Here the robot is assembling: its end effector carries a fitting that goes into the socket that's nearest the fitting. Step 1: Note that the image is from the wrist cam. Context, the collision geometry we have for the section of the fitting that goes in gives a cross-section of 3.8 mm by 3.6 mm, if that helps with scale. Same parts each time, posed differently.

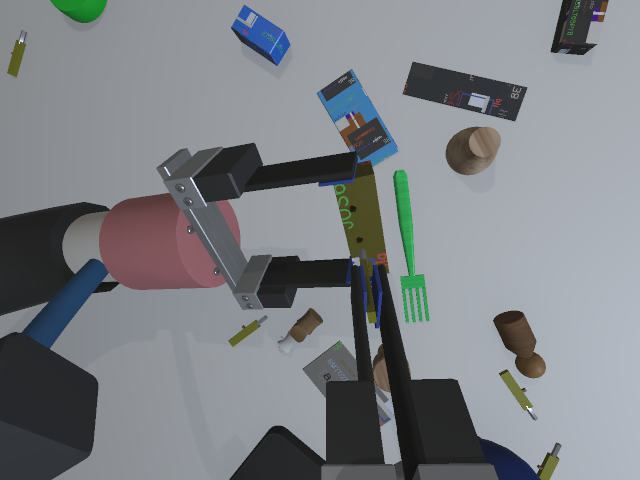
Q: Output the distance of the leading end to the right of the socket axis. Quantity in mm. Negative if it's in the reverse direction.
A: 1
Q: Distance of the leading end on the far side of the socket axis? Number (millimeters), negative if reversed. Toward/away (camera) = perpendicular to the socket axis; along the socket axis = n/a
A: 3
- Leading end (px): (361, 251)
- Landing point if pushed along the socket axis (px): (360, 244)

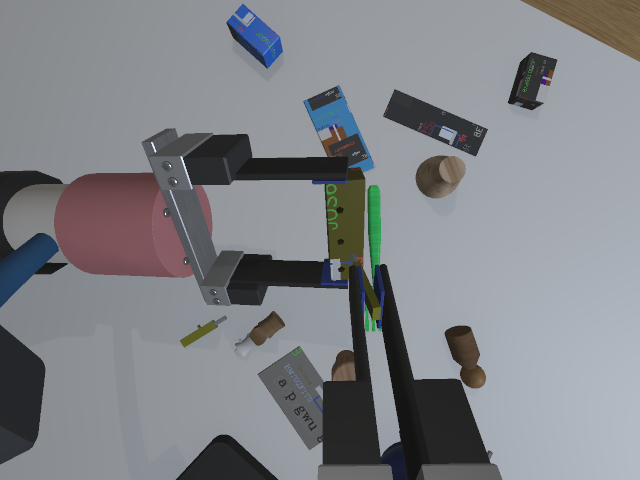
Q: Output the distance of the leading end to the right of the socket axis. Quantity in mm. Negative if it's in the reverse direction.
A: 4
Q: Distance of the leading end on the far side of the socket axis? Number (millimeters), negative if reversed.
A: 3
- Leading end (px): (351, 255)
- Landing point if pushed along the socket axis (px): (348, 244)

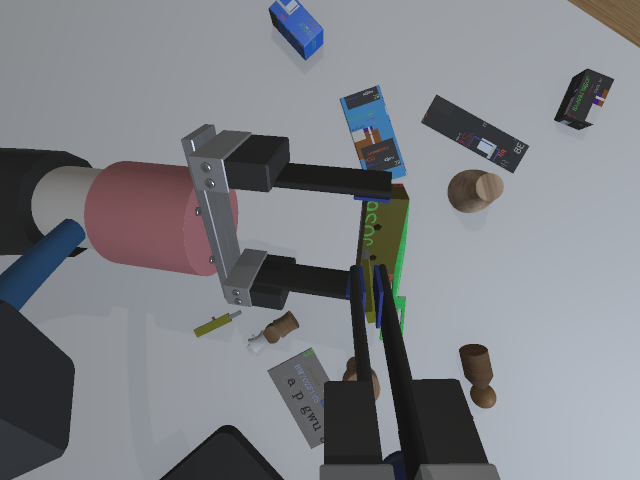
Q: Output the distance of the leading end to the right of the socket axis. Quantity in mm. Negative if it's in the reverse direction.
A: -3
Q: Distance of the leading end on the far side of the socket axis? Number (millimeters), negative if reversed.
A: -6
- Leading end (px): (365, 251)
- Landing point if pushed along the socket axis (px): (365, 250)

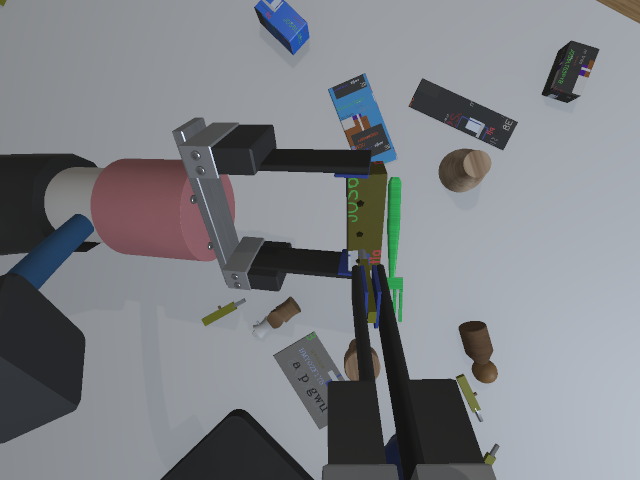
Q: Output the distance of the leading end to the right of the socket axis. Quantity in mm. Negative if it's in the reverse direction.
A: 0
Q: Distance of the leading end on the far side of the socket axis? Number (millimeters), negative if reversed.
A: 0
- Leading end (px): (362, 251)
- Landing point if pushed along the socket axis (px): (359, 234)

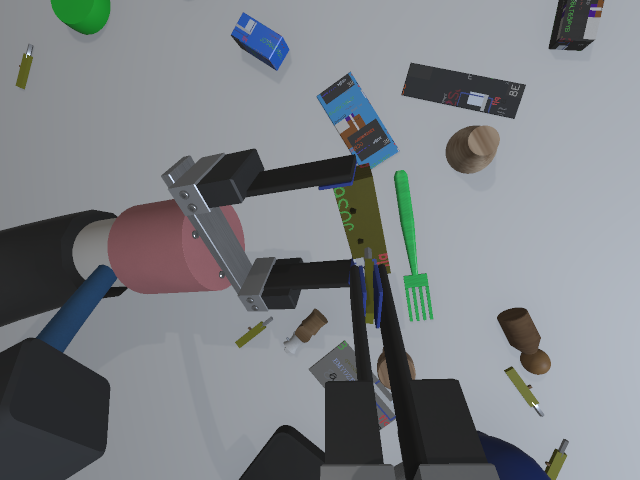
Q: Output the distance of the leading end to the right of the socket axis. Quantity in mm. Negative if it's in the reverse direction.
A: 3
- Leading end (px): (367, 249)
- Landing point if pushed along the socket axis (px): (366, 240)

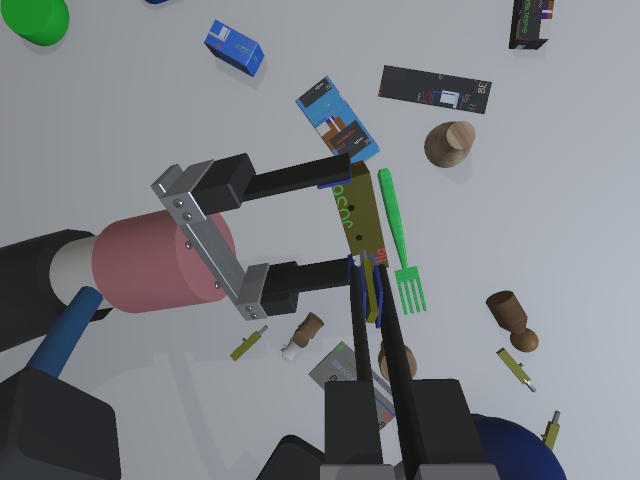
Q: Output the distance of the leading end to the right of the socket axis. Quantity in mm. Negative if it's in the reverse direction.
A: -1
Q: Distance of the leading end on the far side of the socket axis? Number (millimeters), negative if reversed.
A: 1
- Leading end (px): (362, 251)
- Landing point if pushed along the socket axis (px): (357, 239)

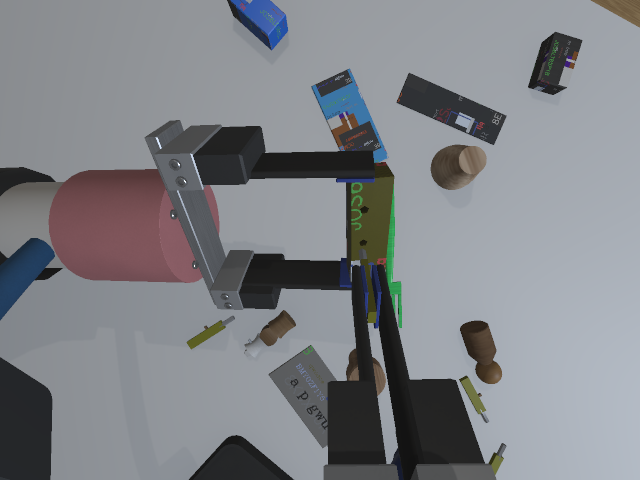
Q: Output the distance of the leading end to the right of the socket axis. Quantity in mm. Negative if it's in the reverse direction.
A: -2
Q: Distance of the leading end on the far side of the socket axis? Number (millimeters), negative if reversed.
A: 5
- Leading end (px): (362, 251)
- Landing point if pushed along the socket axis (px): (361, 250)
